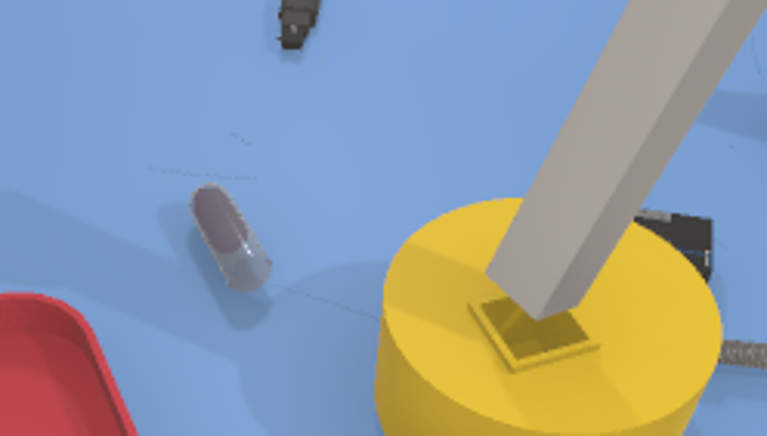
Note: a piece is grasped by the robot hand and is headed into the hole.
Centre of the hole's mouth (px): [533, 321]
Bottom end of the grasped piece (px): [532, 288]
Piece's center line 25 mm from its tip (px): [579, 207]
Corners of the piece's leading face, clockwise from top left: [482, 271], [528, 258], [580, 305], [535, 320]
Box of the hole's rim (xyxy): [478, 285, 590, 360]
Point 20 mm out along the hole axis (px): [549, 263]
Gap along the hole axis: 7.8 mm
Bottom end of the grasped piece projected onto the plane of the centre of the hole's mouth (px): [526, 310]
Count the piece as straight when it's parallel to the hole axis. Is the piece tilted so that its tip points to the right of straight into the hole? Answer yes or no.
no
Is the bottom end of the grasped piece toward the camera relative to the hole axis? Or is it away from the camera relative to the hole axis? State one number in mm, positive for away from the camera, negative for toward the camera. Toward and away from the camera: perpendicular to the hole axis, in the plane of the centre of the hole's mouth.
3.6
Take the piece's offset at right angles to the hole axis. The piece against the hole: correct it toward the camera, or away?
toward the camera
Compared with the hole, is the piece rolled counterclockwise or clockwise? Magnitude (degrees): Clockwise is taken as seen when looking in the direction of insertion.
Counterclockwise, 18°
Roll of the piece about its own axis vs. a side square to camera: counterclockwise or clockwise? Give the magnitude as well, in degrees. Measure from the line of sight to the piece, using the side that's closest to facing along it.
Clockwise, 25°
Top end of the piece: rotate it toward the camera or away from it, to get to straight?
Toward
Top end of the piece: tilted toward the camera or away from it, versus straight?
Away
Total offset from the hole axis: 4.4 mm
